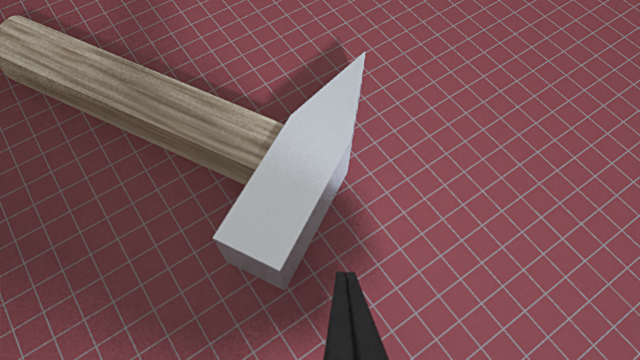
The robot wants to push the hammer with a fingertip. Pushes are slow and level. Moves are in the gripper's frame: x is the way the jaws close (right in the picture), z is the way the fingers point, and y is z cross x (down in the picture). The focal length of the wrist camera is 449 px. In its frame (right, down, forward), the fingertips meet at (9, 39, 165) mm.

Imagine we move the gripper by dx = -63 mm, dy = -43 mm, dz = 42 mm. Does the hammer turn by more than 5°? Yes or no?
Yes

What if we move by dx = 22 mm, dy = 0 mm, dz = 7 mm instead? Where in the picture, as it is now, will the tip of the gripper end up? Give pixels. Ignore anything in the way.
(402, 276)

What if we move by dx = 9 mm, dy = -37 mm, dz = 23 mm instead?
(365, 172)

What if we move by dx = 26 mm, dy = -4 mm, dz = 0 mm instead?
(415, 276)
